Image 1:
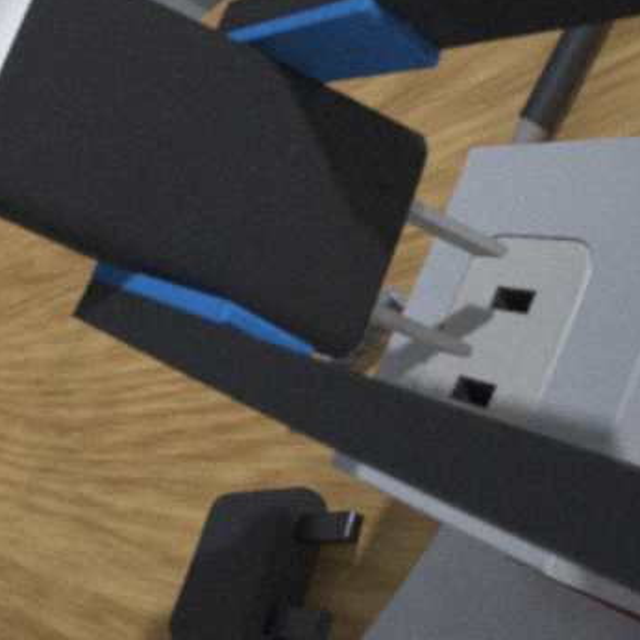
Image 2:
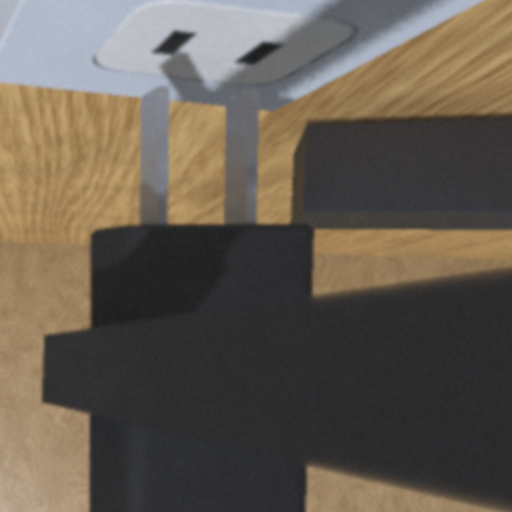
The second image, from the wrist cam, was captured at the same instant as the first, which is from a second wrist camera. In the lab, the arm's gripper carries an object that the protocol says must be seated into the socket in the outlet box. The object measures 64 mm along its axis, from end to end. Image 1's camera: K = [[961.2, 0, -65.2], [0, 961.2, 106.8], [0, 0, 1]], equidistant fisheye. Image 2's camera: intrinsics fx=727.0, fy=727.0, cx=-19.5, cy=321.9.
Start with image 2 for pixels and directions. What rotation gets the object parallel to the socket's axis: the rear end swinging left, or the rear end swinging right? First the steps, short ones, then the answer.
Tip at (198, 92)
50 mm back along its center line: (193, 452)
If it were straight, that would be at (181, 459)
The difference has a component of 10.9 px right
At about 7.52 px/mm, that's 10.9 / 7.52 = 1.4 mm
Its rear end leans asin(1.4 / 50) = 2° that way, so its tip points left
=> left
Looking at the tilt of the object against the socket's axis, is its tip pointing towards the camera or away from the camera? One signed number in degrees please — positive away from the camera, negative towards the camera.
-6
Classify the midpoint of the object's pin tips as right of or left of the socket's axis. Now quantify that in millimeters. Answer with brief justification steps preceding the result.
Tip at (198, 92), socket at (216, 48)
Gap along the axis ≈ 7.1 mm
Pushed straight in, it lands at (201, 40)
Its miss has a component of 15.3 px left
Scale that way ≈ 7.59 px/mm
Offset = 15.3 / 7.59 = 2.0 mm
=> 2.0 mm left
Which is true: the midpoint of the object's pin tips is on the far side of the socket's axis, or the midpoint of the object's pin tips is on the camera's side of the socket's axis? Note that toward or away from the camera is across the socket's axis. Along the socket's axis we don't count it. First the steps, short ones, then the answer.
Image 2: tip at (198, 92), socket at (216, 48)
Image 1: tip at (477, 301), socket at (493, 345)
Let g be the gap along the axis, d the offset away from image 2's camera, and s the offset to the right in image 2
s ≈ -2.0 mm
In image 2 it looks 5.5 mm out along the axis: 0.93 g + 0.37 d = 5.5
In image 1 it looks -3.6 mm across the axis (down is positive): 0.61 d + 0.8 s = -3.6
Solving: g = 7.2 mm, d = -3.3 mm
=> camera's side
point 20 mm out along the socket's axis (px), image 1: (385, 279)
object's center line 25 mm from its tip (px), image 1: (314, 224)
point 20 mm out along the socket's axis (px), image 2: (209, 190)
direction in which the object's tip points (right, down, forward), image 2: [-0.01, -1.00, -0.08]
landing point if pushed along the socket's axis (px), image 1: (512, 324)
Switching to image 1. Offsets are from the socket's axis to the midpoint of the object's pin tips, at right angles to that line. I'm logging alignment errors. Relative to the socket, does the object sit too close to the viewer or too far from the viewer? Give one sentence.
It sits too close to the viewer.
